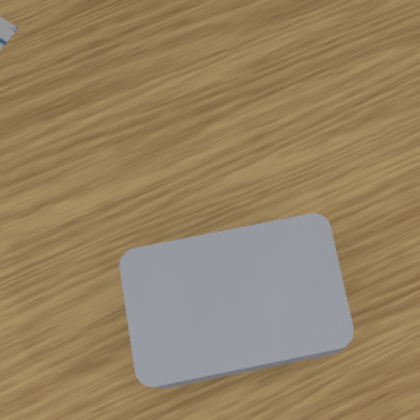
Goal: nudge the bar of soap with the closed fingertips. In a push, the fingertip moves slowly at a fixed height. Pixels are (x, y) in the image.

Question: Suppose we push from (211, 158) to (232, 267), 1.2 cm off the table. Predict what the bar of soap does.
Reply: It slides along with almost no turn.
